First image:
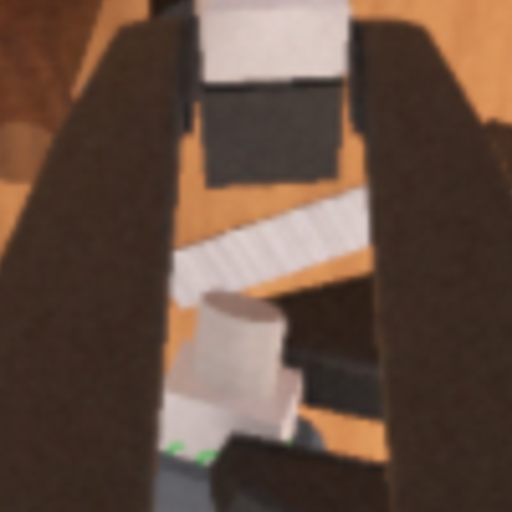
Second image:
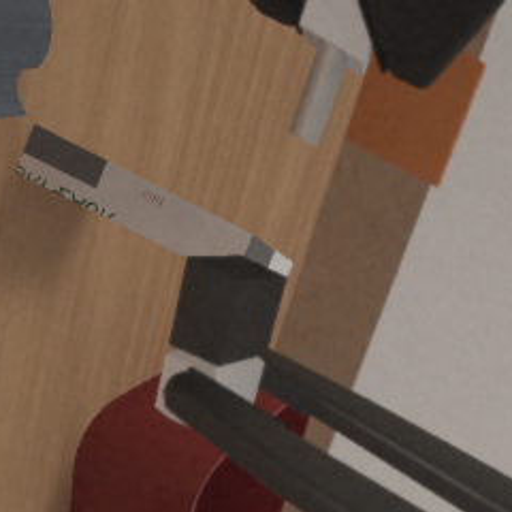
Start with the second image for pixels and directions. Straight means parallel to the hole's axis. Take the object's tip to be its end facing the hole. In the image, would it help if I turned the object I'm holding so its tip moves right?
Yes

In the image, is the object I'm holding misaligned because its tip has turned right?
No

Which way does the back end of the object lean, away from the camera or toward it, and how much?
Away from the camera, 3 degrees.

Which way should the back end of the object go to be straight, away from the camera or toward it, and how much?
Toward the camera, 3 degrees.

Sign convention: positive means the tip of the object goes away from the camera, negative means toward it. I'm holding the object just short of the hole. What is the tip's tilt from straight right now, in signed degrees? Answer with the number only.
-3

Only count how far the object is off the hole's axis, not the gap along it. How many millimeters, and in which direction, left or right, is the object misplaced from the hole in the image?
4 mm, right

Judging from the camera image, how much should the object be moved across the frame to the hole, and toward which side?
4 mm toward the left

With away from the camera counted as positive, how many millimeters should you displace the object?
-1 mm

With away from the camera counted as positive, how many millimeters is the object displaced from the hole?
1 mm

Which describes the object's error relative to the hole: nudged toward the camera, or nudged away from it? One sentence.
It's nudged away from the camera.
